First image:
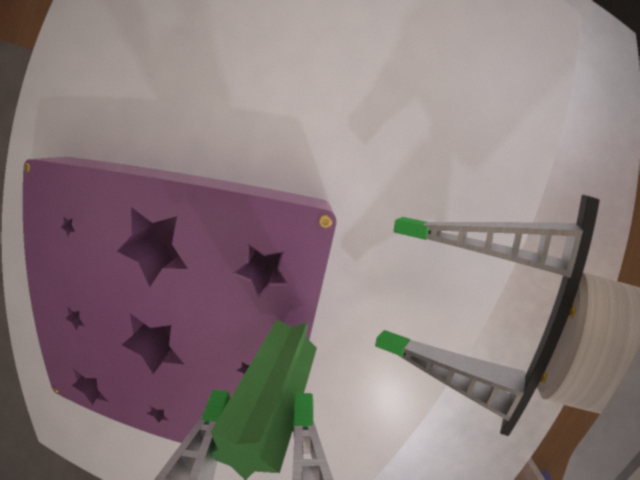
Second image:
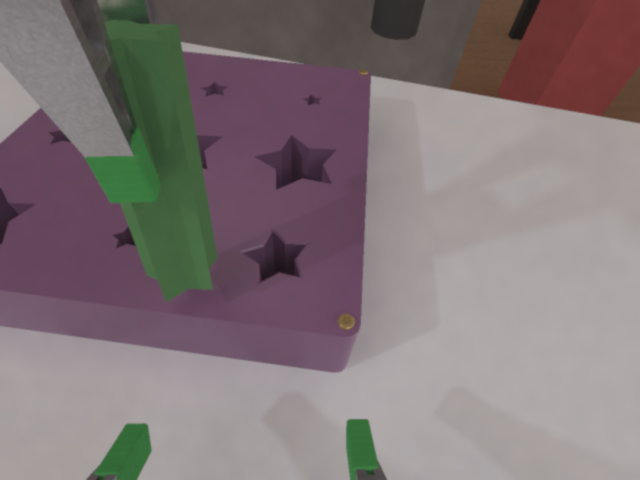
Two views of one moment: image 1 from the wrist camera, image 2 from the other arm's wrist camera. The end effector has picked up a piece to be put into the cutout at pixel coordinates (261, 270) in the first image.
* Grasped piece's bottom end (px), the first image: [292, 339]
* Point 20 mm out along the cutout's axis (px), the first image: [255, 286]
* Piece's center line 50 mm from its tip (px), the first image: [263, 405]
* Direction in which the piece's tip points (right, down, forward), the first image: [0.15, -0.22, 0.96]
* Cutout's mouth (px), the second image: [276, 255]
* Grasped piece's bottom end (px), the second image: [185, 274]
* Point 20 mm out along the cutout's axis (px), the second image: [274, 224]
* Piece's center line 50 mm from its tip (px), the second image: [150, 143]
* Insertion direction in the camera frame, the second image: [-0.05, 0.63, 0.78]
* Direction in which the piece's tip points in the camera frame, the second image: [-0.06, 0.75, 0.66]
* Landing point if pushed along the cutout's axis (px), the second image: [192, 291]
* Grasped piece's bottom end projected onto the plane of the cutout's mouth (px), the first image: [293, 326]
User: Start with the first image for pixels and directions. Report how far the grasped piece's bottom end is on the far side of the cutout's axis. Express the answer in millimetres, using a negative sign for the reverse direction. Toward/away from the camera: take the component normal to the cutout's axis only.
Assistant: +27.4
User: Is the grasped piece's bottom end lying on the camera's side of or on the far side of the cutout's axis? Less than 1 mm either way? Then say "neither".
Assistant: Far side
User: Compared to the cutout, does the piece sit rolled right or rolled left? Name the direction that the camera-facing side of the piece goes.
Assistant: Left
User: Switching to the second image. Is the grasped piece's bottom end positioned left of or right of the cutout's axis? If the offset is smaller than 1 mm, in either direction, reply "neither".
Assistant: Left
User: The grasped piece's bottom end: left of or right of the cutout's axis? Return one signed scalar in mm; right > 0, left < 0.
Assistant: -34.4
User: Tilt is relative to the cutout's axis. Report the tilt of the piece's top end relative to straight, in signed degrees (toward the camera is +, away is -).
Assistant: -9.1°
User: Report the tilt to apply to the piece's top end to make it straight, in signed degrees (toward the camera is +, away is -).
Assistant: +9.1°
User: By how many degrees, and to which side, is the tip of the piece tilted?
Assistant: 3.9° to the left
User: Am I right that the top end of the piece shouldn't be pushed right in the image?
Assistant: Yes
